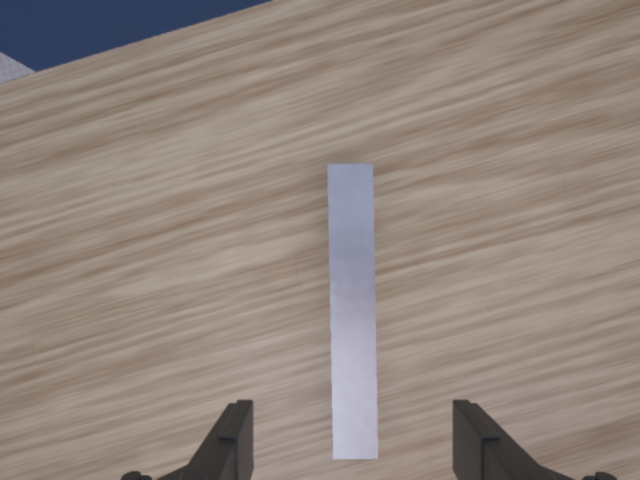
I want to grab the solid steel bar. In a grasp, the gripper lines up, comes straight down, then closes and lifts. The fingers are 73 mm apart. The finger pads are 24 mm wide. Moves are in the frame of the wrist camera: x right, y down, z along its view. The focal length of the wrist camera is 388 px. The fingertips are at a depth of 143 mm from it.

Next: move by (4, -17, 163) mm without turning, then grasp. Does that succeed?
Yes

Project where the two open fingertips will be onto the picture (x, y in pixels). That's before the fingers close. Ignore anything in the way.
(294, 309) and (386, 309)

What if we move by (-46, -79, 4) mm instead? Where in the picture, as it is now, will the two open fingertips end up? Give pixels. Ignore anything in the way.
(134, 222) and (326, 221)

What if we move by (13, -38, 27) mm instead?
(292, 317) and (459, 316)

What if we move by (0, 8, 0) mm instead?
(253, 456) and (451, 457)

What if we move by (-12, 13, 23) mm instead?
(235, 438) and (405, 438)
